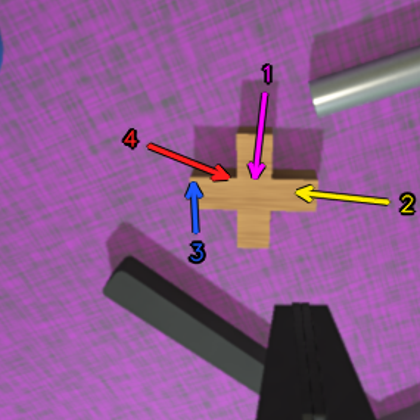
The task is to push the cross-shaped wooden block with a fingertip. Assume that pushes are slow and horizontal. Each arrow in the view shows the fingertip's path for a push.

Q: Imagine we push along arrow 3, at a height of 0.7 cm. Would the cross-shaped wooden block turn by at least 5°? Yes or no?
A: Yes
